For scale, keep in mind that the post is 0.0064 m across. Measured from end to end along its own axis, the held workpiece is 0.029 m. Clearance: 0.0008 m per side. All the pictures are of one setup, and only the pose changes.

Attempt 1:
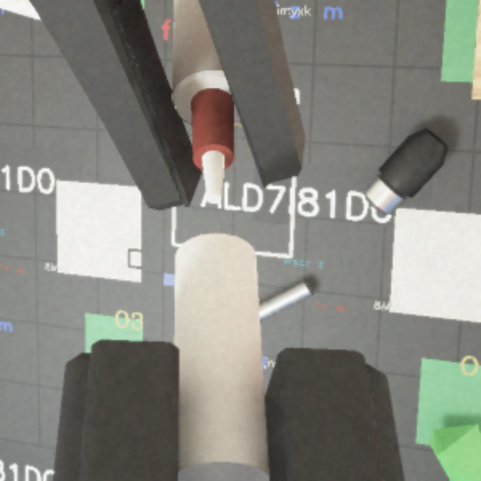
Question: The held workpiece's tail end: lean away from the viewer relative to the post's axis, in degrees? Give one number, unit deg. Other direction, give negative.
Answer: 0.0
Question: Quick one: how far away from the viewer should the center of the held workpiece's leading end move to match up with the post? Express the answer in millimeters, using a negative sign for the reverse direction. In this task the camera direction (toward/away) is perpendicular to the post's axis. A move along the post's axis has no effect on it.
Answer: 0.0
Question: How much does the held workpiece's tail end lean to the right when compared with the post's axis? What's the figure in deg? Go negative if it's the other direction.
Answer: 0.0
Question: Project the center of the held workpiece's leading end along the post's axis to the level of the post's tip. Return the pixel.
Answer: [214, 199]
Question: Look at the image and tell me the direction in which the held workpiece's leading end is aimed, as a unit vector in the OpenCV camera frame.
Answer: [0.01, -0.75, 0.66]

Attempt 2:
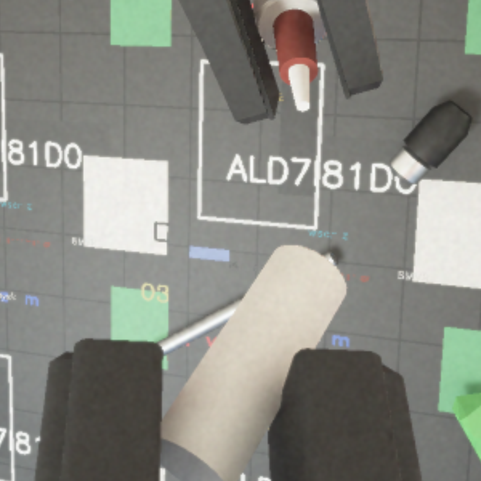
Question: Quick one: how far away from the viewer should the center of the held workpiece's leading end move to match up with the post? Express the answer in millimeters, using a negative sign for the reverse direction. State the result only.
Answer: -1.8
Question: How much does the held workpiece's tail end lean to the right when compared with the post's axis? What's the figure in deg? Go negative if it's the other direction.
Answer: -31.3
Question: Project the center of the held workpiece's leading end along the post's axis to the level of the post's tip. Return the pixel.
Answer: [292, 116]
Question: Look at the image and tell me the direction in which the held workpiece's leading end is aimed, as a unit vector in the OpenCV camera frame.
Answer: [0.53, -0.65, 0.54]

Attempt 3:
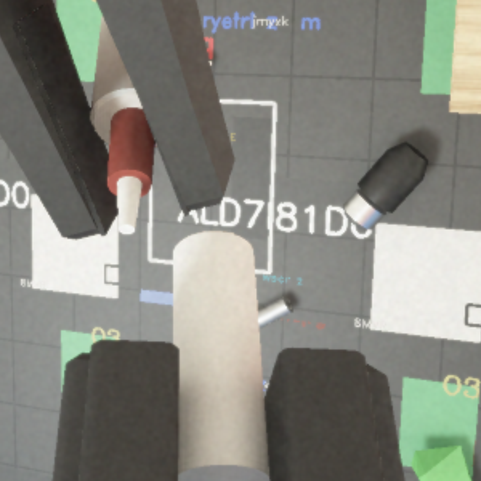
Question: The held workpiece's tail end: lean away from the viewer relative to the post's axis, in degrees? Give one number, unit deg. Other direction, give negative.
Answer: 2.6
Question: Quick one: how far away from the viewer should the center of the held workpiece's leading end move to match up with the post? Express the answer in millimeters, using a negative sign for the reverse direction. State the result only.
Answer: -3.9
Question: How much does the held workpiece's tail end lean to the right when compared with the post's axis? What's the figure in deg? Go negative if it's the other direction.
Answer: 0.9
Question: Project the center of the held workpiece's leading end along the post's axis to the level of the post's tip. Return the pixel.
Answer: [213, 250]
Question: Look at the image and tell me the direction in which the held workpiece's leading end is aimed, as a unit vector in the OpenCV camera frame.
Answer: [0.00, -0.77, 0.64]

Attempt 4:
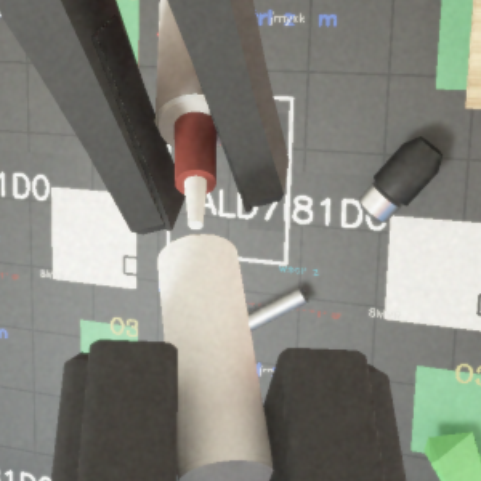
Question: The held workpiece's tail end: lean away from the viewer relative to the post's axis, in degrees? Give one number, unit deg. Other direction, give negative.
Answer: -0.4
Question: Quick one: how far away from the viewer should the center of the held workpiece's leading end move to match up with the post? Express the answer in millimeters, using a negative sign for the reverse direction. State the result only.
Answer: 1.8
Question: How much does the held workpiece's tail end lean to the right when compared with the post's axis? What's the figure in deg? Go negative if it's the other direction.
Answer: 5.8
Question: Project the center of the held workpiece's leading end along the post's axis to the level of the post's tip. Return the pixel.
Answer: [197, 216]
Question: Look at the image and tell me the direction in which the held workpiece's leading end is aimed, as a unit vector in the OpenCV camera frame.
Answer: [-0.09, -0.74, 0.67]

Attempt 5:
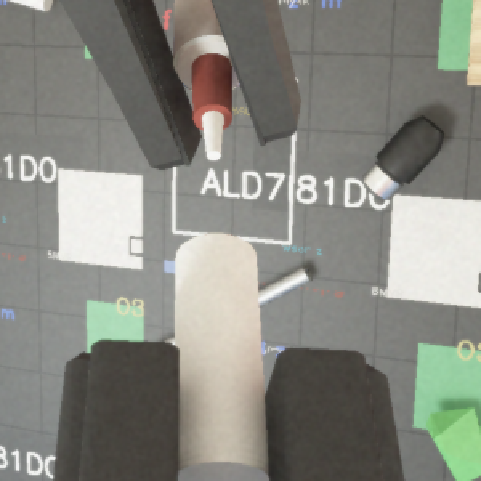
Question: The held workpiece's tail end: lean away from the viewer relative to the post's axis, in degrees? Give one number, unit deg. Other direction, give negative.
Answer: 0.0
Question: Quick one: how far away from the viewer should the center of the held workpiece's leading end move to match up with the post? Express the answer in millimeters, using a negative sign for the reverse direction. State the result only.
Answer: 0.2
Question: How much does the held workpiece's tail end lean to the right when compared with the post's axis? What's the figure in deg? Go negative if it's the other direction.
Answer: -0.1
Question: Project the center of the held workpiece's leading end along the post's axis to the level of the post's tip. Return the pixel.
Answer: [213, 154]
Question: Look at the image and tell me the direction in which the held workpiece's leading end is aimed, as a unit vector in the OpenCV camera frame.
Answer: [0.01, -0.75, 0.66]

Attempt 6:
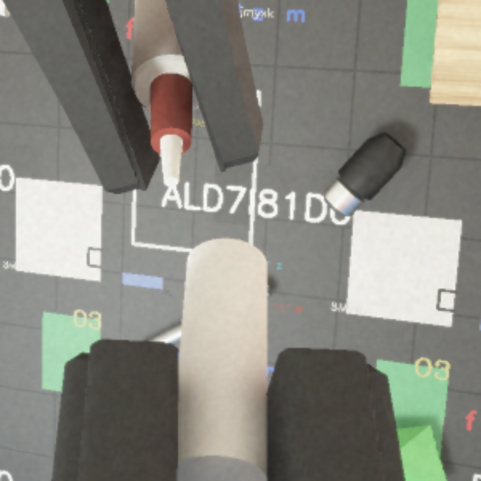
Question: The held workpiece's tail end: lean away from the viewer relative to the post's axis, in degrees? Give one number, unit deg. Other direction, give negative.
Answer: -3.6
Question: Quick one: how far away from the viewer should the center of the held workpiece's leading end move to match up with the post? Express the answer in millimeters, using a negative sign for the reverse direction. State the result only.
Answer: -3.1
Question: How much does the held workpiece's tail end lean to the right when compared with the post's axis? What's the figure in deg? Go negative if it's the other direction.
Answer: -4.3
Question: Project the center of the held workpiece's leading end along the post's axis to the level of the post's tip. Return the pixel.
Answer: [223, 195]
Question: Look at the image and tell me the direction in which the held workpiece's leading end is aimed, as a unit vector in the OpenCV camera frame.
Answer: [0.08, -0.70, 0.71]
